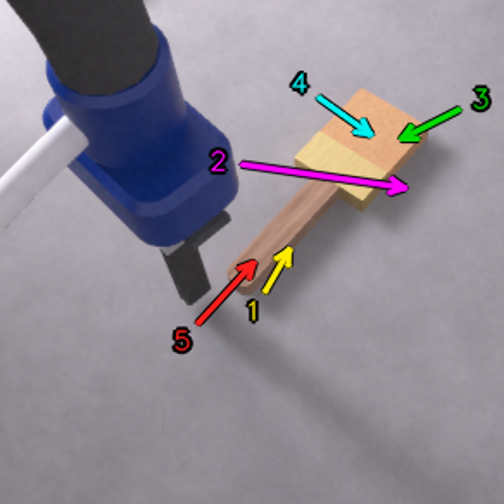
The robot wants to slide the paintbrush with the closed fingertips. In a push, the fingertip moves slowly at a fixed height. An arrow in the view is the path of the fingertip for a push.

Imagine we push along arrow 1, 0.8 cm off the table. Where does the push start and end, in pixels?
From (265, 291) to (289, 250)

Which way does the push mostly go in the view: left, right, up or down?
up

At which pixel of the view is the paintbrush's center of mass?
(335, 176)

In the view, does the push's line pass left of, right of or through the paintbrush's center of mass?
Through it

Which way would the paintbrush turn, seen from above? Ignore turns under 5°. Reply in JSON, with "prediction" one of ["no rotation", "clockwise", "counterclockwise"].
{"prediction": "no rotation"}
